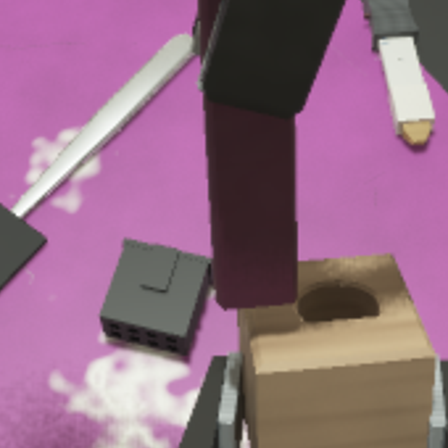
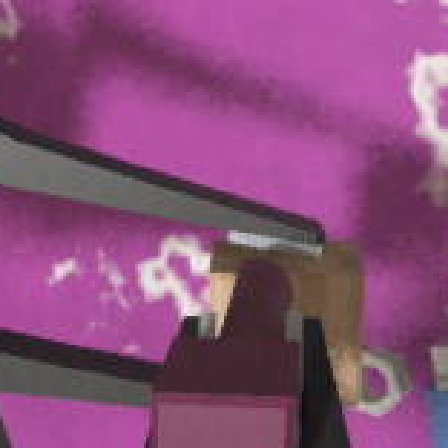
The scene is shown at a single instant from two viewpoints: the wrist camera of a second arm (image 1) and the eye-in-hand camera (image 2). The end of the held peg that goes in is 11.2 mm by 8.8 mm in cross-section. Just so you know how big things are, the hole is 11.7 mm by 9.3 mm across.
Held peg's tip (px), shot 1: (256, 293)
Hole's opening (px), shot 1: (338, 304)
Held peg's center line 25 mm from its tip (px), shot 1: (250, 128)
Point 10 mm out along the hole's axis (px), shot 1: (339, 243)
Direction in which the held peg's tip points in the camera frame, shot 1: [0.03, 0.89, 0.45]
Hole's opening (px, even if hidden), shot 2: (284, 349)
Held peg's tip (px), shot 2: (259, 291)
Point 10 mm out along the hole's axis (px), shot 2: (285, 369)
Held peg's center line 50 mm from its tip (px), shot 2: (236, 396)
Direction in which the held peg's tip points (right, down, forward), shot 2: [0.13, -0.03, 0.99]
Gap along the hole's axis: 6.0 mm
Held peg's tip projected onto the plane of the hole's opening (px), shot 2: (259, 281)
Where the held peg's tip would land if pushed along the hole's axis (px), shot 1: (256, 329)

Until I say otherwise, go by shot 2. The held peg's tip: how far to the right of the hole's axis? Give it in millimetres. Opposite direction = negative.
-3.9

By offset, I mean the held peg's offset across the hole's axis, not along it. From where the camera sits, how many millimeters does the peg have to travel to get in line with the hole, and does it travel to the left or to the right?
3.9 mm, to the right

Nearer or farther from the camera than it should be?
nearer

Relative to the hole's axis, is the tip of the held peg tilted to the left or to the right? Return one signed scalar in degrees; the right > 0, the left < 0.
3.2

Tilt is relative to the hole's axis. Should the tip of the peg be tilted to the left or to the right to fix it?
The tip should be tilted to the left.

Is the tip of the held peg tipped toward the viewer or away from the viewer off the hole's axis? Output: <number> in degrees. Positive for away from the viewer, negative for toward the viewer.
1.2
